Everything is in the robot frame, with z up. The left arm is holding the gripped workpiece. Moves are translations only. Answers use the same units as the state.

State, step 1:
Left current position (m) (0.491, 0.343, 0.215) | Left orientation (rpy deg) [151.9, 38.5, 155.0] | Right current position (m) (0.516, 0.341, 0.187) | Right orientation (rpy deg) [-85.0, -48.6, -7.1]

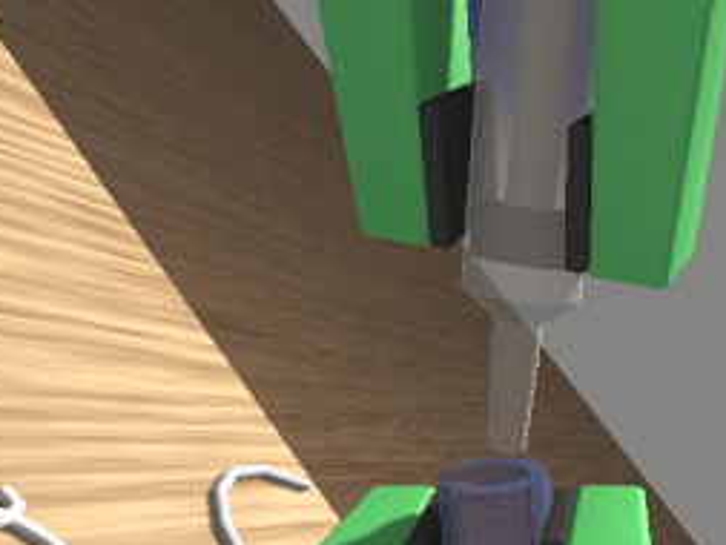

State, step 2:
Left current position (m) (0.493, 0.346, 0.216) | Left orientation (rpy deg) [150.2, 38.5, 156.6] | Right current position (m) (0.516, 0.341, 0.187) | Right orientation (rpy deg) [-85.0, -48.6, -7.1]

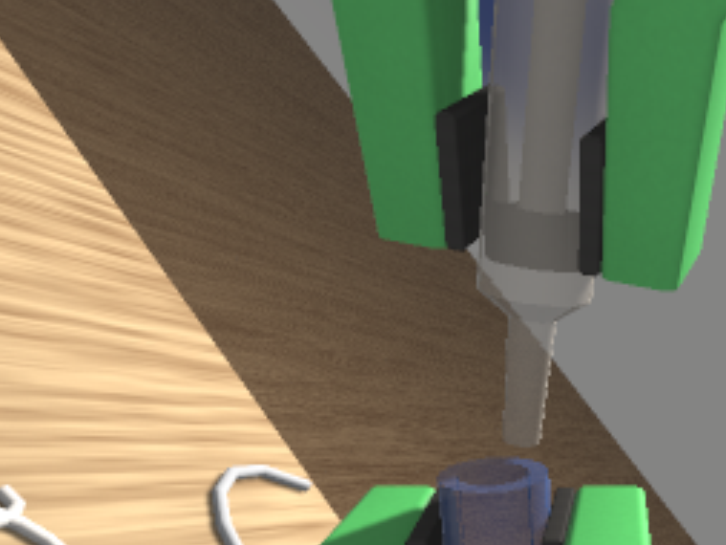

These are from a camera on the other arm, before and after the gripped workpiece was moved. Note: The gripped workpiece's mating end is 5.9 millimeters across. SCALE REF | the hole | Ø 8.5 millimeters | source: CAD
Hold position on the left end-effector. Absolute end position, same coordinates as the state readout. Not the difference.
(0.493, 0.346, 0.216)

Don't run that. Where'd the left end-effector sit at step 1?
(0.491, 0.343, 0.215)

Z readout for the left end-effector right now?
0.216

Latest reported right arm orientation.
[-85.0, -48.6, -7.1]
